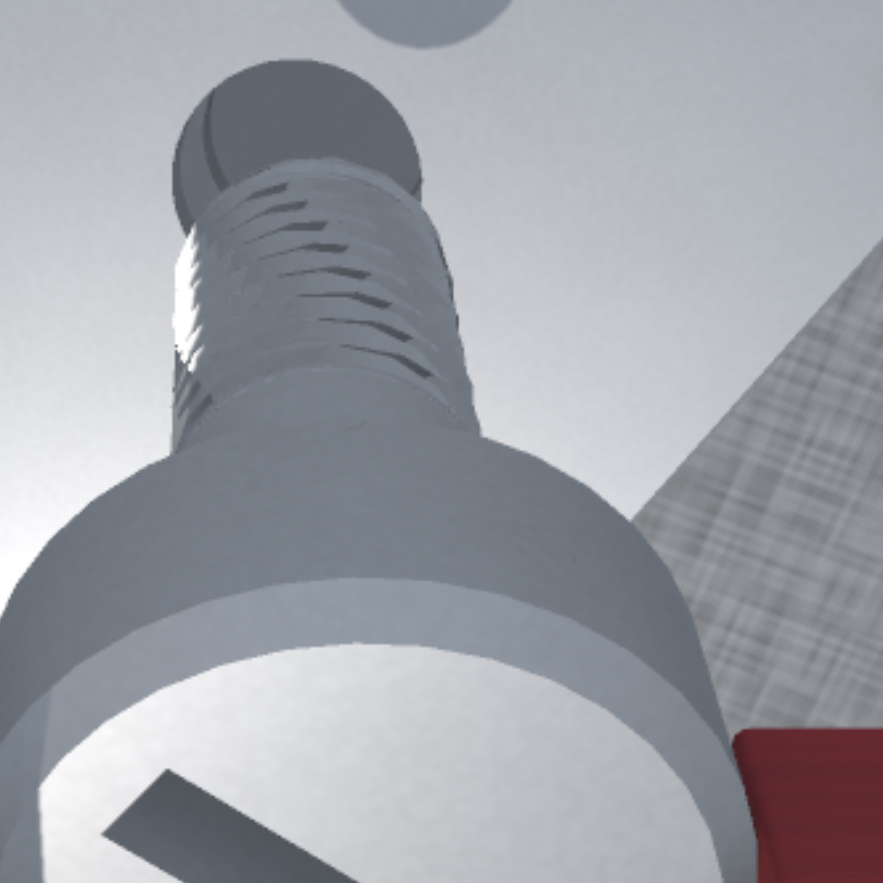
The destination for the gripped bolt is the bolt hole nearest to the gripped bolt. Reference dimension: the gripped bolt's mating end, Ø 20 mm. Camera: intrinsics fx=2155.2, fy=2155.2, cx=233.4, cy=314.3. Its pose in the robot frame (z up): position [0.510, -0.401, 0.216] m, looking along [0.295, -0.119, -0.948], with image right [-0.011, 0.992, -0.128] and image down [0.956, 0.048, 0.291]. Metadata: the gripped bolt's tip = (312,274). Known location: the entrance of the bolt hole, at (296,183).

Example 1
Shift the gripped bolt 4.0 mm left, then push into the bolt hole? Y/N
No. Swing the gripped bolt's tail end 7° left and 13° toward the top of the picture, pivoting on its tip. Then make that move, and guide it straight in.
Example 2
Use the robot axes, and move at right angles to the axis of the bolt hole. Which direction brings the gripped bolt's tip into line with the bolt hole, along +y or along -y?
-y
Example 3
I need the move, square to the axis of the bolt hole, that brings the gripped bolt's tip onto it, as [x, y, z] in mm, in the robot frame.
[-0.2, -4.0, 0.0]
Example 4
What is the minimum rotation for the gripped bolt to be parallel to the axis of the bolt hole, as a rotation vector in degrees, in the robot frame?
[7, -12, 0]
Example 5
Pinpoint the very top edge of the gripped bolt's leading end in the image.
(315,162)
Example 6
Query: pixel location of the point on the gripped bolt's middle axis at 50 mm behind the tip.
(343,731)
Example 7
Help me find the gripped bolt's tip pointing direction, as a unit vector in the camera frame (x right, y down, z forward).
[0.00, -0.49, 0.87]
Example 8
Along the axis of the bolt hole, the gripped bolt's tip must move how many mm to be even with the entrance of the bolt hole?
Unclear when looking along the axis: about 22 to 41 mm. A side view would settle it.
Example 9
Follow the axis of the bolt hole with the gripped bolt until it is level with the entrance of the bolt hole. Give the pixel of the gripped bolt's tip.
(342,187)
